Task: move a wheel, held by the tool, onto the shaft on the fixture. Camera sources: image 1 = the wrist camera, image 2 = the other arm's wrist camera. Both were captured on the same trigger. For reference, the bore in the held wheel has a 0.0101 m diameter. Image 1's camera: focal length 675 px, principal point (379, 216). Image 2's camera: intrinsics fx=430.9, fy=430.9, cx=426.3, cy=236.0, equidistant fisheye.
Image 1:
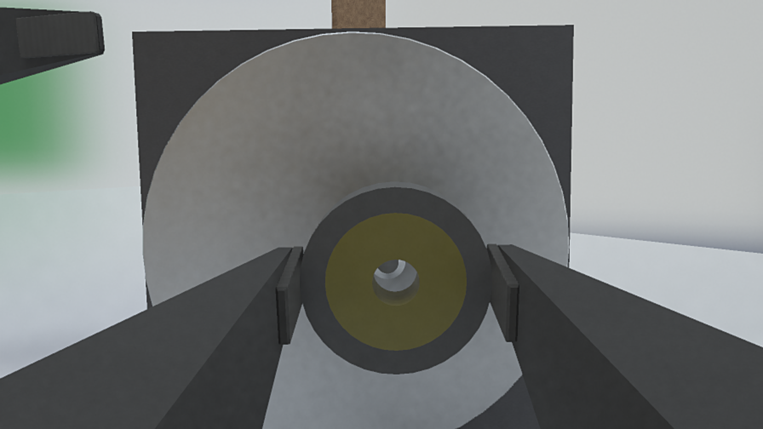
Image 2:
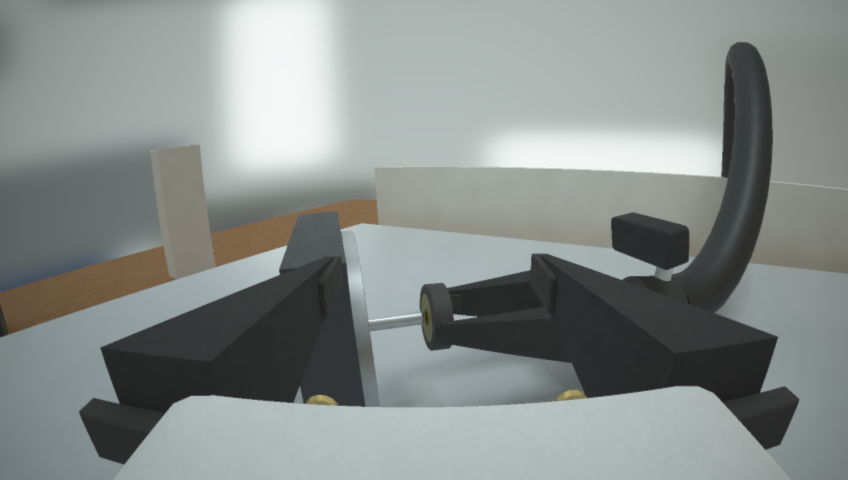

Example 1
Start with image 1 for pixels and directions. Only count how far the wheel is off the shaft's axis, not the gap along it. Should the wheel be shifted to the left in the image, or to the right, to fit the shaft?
It should be shifted to the left.
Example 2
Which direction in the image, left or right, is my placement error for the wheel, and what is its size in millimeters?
Right, 1.7 mm
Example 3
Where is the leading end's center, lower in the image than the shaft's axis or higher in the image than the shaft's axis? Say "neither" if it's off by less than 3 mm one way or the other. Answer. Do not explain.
neither
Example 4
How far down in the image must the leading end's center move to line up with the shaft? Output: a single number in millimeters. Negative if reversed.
-1.4
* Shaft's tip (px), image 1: (387, 262)
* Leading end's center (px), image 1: (395, 270)
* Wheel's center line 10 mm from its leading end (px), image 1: (395, 281)
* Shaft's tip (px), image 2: (423, 317)
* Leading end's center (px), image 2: (426, 317)
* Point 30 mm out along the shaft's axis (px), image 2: (470, 310)
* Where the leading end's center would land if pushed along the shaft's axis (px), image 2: (423, 318)
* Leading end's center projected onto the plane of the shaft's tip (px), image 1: (394, 268)
